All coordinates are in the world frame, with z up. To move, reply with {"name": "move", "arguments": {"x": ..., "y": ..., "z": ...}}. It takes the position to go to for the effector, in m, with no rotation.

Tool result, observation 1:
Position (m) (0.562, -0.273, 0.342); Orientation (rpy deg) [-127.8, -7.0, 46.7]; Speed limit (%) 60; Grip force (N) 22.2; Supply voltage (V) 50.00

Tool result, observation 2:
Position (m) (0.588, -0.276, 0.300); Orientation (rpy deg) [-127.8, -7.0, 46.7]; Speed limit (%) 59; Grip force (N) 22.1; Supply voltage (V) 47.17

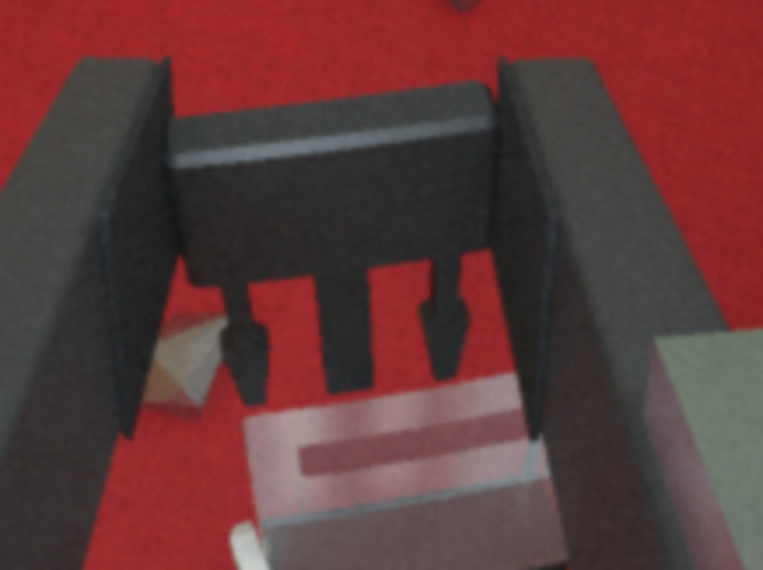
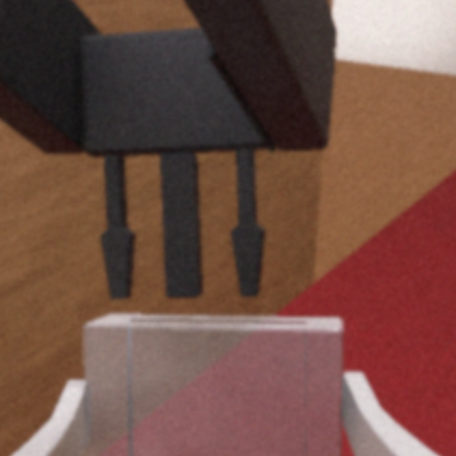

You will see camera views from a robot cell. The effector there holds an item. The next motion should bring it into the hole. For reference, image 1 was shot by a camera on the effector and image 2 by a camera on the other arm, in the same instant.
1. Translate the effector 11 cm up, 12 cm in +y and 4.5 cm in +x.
{"name": "move", "arguments": {"x": 0.633, "y": -0.156, "z": 0.410}}
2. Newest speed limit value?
59%
